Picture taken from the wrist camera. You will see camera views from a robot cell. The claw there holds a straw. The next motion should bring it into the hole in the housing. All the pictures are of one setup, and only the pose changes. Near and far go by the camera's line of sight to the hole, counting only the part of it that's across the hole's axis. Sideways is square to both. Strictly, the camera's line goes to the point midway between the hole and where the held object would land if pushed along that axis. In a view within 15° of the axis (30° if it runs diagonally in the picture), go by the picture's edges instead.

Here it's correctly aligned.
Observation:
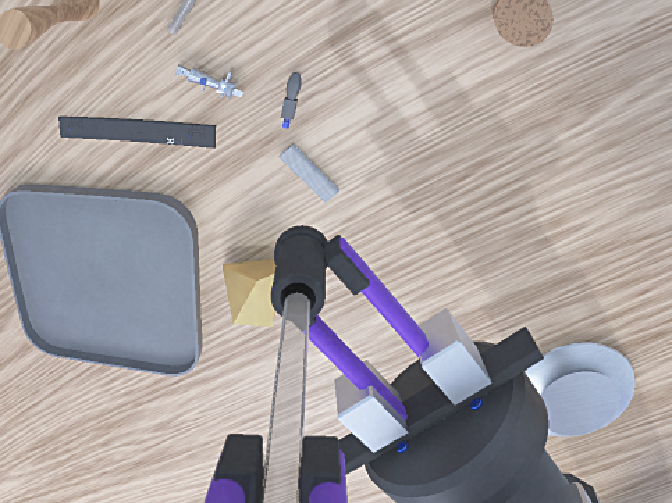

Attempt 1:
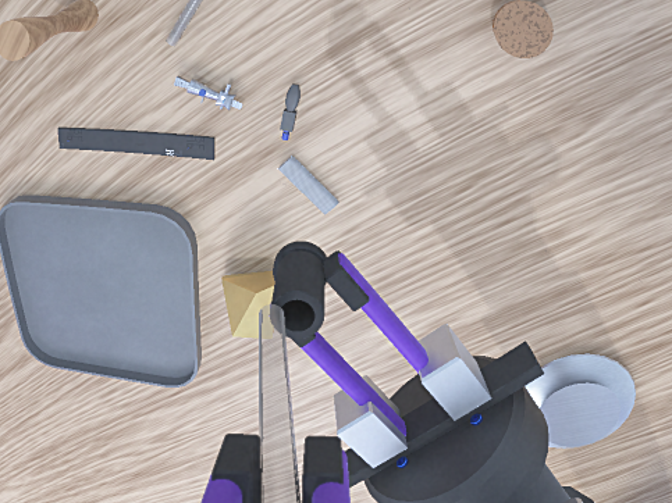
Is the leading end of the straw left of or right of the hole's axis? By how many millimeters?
7 mm left

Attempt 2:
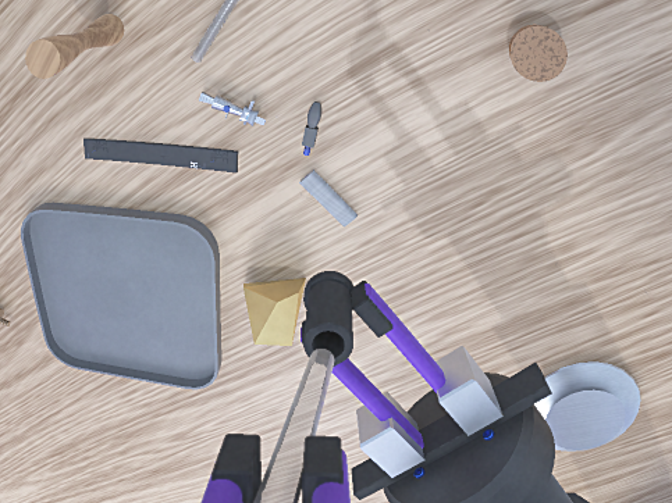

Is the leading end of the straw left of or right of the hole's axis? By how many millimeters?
2 mm left

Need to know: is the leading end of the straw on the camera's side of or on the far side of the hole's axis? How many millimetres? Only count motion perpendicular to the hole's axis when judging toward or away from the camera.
2 mm to the camera's side

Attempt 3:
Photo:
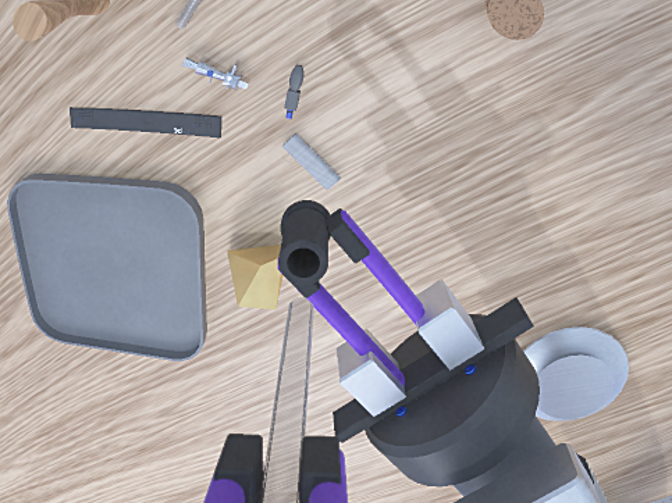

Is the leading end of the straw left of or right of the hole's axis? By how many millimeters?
0 mm

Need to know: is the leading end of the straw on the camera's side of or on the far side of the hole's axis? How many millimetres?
4 mm to the far side

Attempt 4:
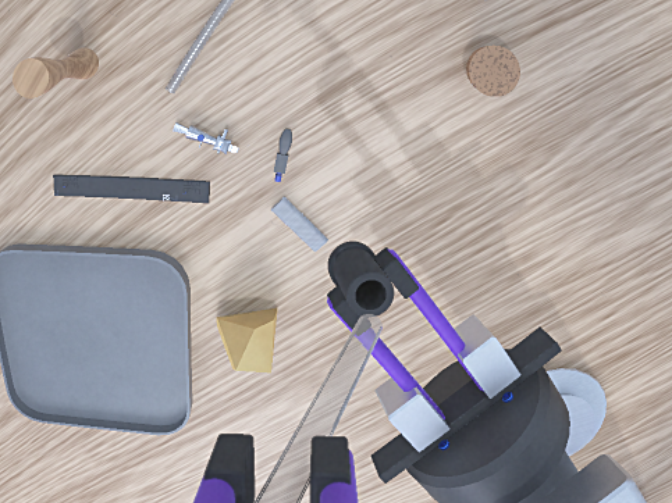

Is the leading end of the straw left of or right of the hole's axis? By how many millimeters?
5 mm left

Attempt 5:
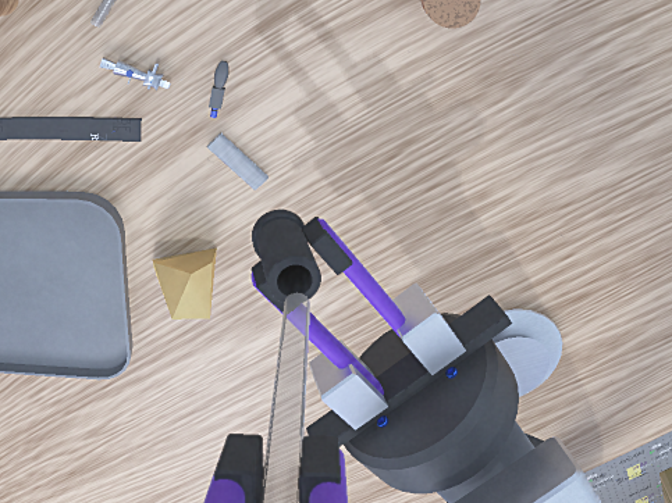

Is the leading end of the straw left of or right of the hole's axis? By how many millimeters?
1 mm left

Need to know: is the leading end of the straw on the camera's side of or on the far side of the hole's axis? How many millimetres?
4 mm to the far side
